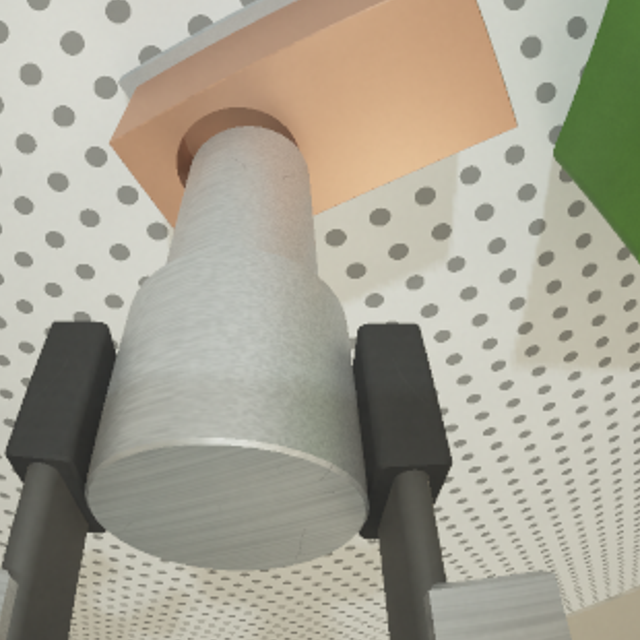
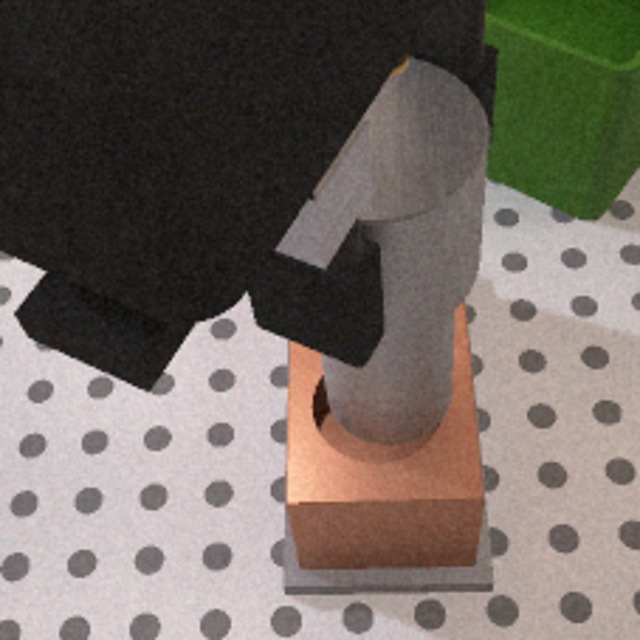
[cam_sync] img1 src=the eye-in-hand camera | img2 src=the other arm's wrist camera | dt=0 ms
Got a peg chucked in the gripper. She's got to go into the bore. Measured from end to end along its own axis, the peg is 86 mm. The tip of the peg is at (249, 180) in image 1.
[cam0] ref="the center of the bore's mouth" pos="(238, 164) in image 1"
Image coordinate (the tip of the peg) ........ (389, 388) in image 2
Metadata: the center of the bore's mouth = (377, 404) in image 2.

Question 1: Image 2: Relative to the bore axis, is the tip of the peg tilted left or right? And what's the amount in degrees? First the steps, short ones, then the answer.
Tip at (389, 388)
50 mm back along its center line: (381, 261)
If it were straight, that would be at (386, 254)
The difference has a component of 4.6 px left
At about 5.27 px/mm, that's 4.6 / 5.27 = 0.9 mm
Its back end leans asin(0.9 / 50) = 1° that way, so its tip points right
Answer: 1° right

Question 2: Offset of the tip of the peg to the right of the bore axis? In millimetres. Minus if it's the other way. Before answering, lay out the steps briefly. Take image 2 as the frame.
Tip at (389, 388), bore at (377, 404)
Gap along the axis ≈ 4.8 mm
Pushed straight in, it lands at (389, 398)
Its miss has a component of 12.5 px right
Scale that way ≈ 4.3 px/mm
Offset = 12.5 / 4.3 = 2.9 mm
Answer: 2.9

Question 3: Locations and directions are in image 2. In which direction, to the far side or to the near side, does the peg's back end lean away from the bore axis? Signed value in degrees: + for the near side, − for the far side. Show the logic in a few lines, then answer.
If it were straight, the peg would be seen about 31° from end-on
It's seen about 29° from end-on
Its back end leans 31 - 29 = 2° to the near side, so its tip points to the far side
Answer: 2
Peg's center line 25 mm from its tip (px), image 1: (244, 242)
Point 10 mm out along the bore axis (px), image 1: (237, 185)
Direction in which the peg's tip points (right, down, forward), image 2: [0.10, 0.55, 0.83]
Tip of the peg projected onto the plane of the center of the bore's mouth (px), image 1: (249, 171)

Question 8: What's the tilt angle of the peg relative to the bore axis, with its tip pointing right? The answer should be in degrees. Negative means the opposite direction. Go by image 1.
2

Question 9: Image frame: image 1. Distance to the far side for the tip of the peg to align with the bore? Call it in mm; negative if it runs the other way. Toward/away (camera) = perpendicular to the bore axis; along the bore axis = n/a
-1.7
